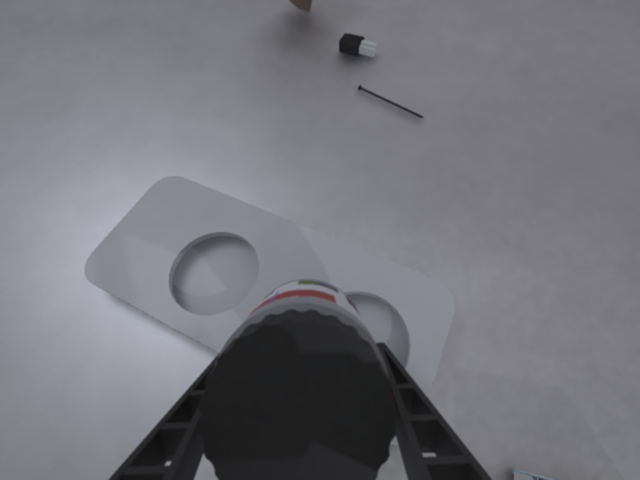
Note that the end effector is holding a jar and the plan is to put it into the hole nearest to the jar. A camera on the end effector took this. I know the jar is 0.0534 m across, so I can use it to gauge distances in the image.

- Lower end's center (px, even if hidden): (307, 333)
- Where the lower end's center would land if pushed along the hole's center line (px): (309, 341)

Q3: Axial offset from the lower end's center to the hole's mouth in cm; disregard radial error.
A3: Unclear when looking along the axis: probably 1.3 to 3.2 cm. A side view would settle it.
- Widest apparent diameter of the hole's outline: 106 px
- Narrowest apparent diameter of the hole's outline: 101 px

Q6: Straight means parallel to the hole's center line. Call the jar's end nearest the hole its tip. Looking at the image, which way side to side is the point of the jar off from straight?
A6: Left

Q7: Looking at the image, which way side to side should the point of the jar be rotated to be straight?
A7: Right
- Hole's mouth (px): (358, 339)
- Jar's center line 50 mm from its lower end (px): (302, 377)

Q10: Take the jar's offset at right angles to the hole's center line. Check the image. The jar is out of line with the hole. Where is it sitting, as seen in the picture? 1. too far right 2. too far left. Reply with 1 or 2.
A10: 2

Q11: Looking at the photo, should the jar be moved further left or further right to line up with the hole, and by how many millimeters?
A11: Further right, 26 mm
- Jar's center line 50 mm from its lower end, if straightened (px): (296, 300)

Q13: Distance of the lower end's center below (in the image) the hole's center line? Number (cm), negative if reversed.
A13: 0.1

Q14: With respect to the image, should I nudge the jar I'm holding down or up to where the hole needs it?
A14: up

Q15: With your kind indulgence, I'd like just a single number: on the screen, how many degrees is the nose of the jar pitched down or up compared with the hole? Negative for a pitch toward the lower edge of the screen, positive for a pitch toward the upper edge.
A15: +29°
